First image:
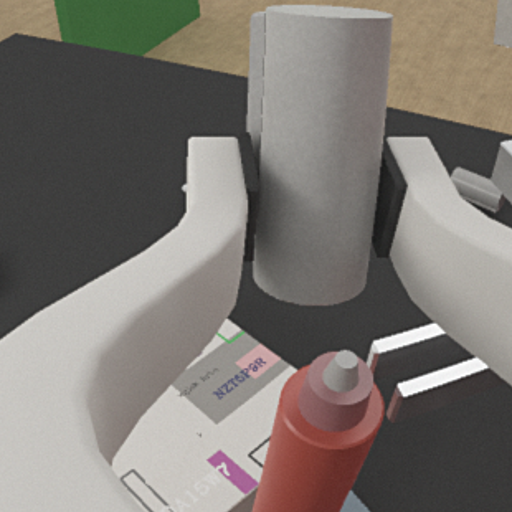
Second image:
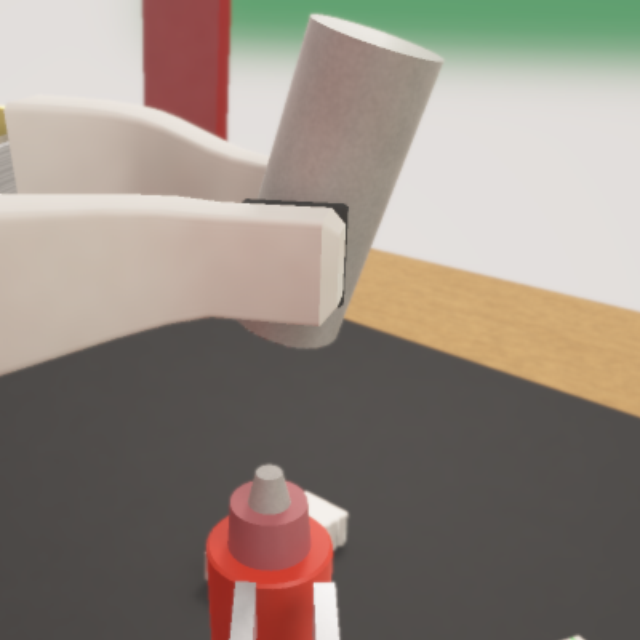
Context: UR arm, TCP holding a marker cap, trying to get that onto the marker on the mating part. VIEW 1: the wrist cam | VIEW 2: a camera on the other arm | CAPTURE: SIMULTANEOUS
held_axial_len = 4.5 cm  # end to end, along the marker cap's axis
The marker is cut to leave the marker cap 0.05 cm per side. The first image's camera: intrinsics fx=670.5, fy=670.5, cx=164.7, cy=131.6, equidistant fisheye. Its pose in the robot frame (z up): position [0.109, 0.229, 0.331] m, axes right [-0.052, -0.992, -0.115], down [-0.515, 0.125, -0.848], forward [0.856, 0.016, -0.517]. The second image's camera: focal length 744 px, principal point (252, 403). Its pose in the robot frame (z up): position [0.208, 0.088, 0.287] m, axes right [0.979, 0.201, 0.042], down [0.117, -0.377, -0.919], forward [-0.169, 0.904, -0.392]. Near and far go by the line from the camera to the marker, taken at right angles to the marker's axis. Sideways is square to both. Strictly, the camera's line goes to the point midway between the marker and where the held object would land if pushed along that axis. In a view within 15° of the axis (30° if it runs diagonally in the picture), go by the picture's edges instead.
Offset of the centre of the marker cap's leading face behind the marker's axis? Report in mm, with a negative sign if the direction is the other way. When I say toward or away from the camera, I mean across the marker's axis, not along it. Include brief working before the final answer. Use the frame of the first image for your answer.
The first image: leading end at (309, 278), marker at (346, 359)
The second image: leading end at (282, 318), marker at (269, 472)
Let g be the gap along the axis, d the offset away from the first image's camera, and s the offset to the right in the first image
s ≈ -10.4 mm
In the first image it looks 11.6 mm out along the axis: 0.64 g + 0.77 d + 0.05 s = 11.6
In the second image it looks 26.1 mm out along the axis: 0.82 g - 0.32 d - 0.47 s = 26.1
Solving: g = 24.2 mm, d = -4.3 mm
Answer: -4.3

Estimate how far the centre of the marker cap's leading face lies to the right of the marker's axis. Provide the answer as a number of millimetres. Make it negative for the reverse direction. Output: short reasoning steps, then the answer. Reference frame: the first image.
Leading end at (309, 278), marker at (346, 359)
Gap along the axis ≈ 24.1 mm
Pushed straight on, it lands at (291, 363)
Its miss has a component of 52.4 px to the left
Scale that way ≈ 5.03 px/mm
Offset = 52.4 / 5.03 = 10.4 mm
Answer: -10.4

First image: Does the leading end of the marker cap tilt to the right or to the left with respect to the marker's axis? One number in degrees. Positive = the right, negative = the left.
6

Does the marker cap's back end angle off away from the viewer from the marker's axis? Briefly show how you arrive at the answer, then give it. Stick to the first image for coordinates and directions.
If it were straight, the marker cap would be seen about 46° from end-on
It's seen about 62° from end-on
Its back end leans 62 - 46 = 16° away from the viewer, so its leading end points toward the viewer
Answer: Yes

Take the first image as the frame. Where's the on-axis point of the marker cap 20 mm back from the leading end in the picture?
(319, 166)

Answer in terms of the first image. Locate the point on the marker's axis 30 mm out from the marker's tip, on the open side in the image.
(378, 249)

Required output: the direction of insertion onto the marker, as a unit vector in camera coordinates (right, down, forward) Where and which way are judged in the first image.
[0.00, 0.84, 0.54]

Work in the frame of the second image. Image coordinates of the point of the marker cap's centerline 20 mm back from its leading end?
(319, 207)

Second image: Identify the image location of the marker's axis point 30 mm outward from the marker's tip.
(268, 309)

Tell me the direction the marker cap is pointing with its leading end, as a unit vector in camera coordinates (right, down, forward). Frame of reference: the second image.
[-0.27, 0.80, 0.54]

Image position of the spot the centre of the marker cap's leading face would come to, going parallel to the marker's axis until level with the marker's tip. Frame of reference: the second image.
(281, 438)
